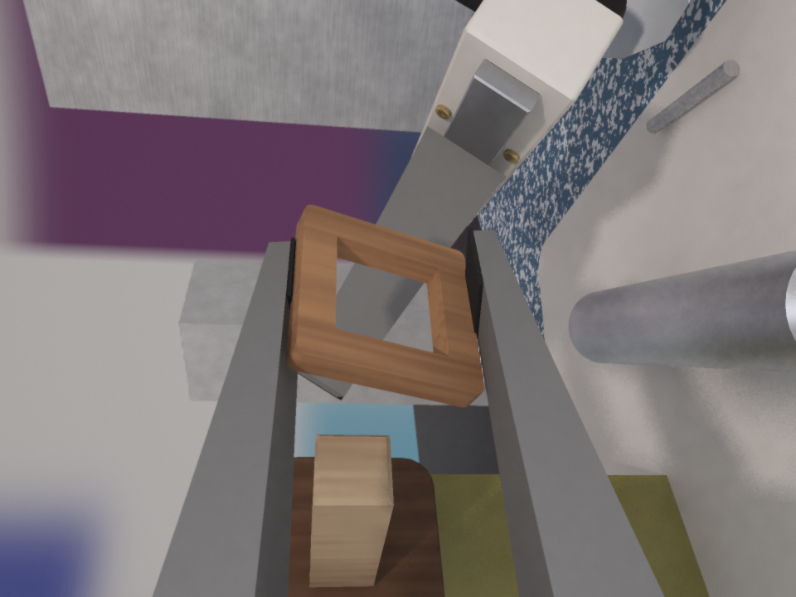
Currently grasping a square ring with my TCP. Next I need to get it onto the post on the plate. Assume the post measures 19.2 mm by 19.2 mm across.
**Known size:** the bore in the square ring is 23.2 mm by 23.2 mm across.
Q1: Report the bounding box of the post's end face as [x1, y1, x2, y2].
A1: [318, 436, 388, 498]
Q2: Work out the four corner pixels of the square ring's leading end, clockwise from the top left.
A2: x=296, y=221, x=451, y=268, x=470, y=410, x=284, y=369
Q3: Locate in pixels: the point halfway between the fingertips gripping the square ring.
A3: x=383, y=261
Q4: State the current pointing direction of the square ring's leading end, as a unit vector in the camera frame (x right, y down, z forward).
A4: [-0.43, 0.60, 0.68]
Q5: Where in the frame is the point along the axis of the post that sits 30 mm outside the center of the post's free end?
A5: x=363, y=398
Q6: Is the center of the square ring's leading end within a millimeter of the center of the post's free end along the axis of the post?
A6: No
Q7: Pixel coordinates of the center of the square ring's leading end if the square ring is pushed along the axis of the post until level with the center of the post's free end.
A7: x=361, y=438
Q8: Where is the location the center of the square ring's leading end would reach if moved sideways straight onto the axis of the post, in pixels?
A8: x=370, y=342
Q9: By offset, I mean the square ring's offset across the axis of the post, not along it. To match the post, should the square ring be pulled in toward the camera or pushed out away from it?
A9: Pulled in
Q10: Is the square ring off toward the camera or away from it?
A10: away
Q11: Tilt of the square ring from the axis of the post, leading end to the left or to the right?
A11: Left
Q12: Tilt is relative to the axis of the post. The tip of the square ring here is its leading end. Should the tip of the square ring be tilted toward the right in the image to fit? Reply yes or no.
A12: yes
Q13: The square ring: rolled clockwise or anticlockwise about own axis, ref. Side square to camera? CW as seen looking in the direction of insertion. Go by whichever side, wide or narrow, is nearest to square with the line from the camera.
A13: Anticlockwise
